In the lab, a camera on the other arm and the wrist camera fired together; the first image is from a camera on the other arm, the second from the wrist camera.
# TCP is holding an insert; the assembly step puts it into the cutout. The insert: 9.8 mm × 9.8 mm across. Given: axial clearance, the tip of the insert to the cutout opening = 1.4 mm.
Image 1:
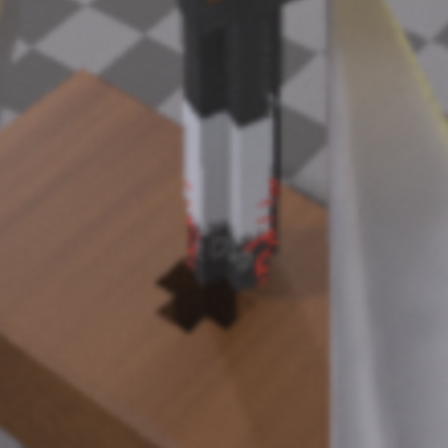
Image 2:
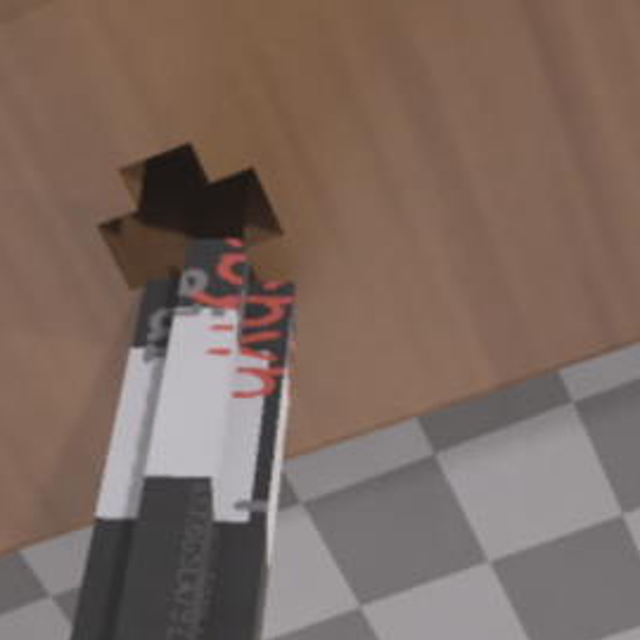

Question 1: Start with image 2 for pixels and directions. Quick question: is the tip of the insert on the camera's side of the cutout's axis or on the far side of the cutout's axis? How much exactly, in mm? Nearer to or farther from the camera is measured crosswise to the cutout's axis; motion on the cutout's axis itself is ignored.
Far side, 4 mm
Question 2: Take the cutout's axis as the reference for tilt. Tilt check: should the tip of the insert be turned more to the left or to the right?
left
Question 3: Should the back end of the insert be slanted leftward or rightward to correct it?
It should be slanted rightward.
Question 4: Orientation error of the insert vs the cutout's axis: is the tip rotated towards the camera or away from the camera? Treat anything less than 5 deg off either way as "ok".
ok
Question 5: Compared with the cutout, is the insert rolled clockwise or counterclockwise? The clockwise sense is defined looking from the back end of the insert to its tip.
Clockwise
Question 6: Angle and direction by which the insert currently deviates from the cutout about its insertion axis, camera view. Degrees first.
22.0° clockwise
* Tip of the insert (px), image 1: (233, 257)
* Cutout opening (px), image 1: (204, 293)
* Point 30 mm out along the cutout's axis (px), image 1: (192, 97)
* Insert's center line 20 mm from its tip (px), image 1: (233, 133)
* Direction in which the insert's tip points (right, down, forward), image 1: [-0.02, 0.81, 0.59]
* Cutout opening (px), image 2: (190, 230)
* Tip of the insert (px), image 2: (221, 306)
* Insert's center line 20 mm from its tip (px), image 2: (192, 485)
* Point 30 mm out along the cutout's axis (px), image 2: (157, 500)
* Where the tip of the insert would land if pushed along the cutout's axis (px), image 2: (222, 294)
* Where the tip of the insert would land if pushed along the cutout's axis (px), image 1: (234, 266)
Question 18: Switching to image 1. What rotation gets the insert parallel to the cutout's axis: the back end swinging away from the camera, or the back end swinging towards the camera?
Away
